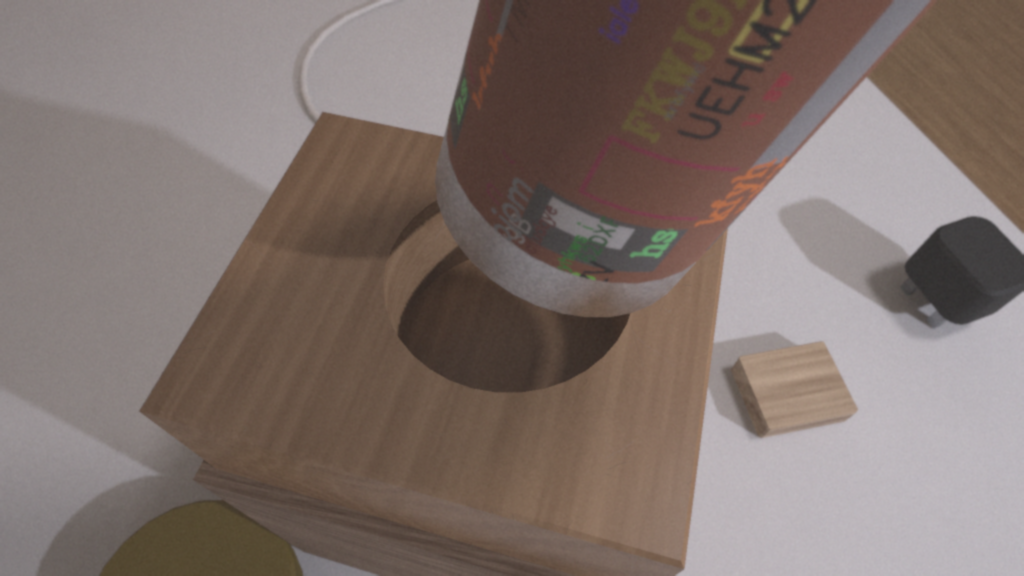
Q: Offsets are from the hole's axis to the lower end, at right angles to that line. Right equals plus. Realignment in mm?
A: -12.5 mm
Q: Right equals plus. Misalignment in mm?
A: 12.5 mm
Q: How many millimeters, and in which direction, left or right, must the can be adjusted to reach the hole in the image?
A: 12.5 mm, left
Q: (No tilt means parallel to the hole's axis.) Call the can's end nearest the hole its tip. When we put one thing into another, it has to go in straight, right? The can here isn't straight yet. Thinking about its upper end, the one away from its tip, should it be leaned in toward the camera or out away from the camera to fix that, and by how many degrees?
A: In toward the camera, 2 degrees.
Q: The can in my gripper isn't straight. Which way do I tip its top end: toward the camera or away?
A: Toward the camera.
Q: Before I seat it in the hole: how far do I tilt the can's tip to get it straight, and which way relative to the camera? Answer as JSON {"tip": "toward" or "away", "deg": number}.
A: {"tip": "away", "deg": 2}
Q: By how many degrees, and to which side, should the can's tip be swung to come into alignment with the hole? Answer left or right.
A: 15 degrees, right
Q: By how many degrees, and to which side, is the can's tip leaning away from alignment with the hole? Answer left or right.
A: 15 degrees, left
